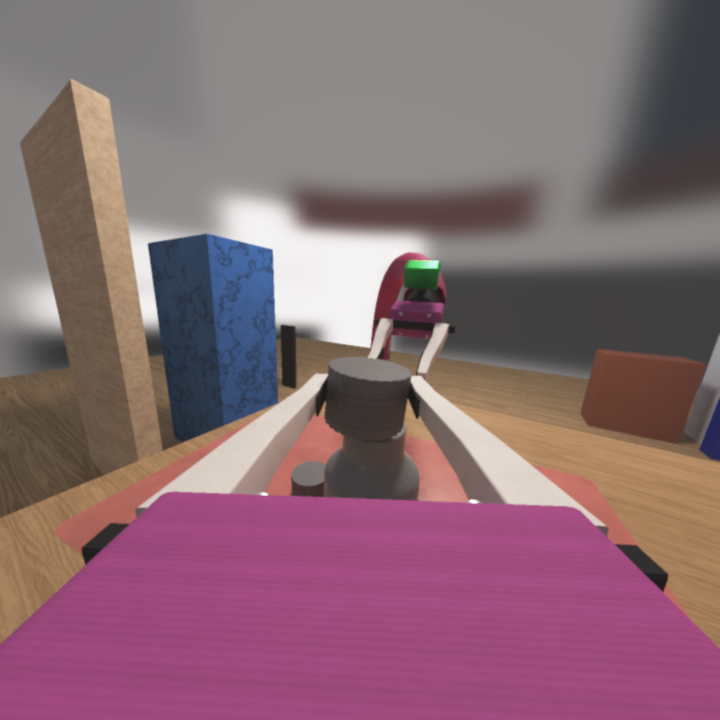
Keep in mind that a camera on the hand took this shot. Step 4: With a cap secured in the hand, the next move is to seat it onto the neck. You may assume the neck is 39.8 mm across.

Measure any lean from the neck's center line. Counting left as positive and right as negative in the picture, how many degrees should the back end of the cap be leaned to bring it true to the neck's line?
4°

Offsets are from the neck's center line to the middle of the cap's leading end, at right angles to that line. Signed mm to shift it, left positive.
-6.6 mm

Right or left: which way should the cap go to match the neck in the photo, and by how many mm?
Right, 6.6 mm

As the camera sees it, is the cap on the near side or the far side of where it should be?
the near side
